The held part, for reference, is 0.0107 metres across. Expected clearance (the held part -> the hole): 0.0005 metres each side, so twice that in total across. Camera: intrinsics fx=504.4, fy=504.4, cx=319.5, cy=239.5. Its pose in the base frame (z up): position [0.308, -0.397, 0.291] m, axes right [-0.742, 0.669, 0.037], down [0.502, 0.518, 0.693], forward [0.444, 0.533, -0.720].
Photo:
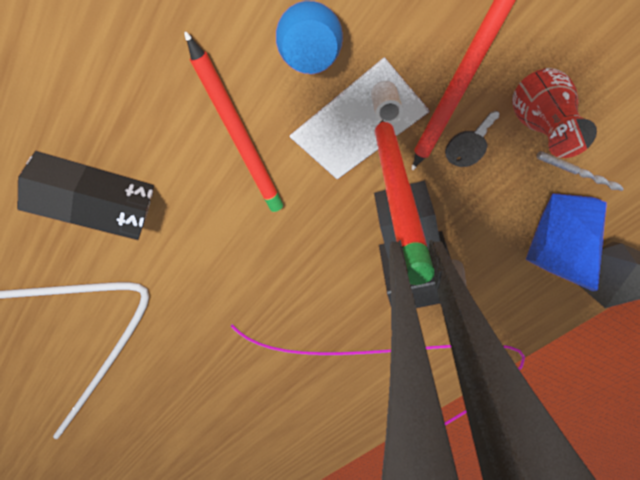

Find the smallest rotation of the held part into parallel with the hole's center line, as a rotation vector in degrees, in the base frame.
[-7, 3, 0]

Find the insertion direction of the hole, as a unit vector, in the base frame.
[0.00, 0.00, -1.00]

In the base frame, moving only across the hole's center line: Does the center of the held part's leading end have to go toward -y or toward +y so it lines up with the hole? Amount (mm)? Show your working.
Move to the right ≈ 5.3 mm, along [-0.91, 0.41, 0.00]
Move further from the camera ≈ 2.6 mm, along [0.41, 0.91, 0.00]
y: 5.3 × 0.41 + 2.6 × 0.91 = 4.5 mm
Answer: 4.5 mm +y

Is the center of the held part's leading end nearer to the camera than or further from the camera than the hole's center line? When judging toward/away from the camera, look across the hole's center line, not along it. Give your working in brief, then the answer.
Leading end at (381, 120), hole at (389, 112)
Gap along the axis ≈ 9.6 mm
Pushed straight in, it lands at (379, 111)
Its miss has a component of 3.9 px nearer to the camera
Scale that way ≈ 1.5 px/mm
Offset = 3.9 / 1.5 = 2.6 mm
Answer: Nearer

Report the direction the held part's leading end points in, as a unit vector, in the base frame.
[0.06, 0.12, -0.99]

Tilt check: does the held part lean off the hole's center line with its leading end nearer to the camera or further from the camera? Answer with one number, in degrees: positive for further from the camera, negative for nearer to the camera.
8

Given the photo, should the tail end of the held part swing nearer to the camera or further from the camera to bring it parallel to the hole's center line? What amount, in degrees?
8° further
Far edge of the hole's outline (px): (391, 121)
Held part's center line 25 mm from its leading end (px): (386, 139)
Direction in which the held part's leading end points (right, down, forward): [0.00, -0.59, 0.80]
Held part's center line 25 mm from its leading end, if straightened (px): (387, 144)
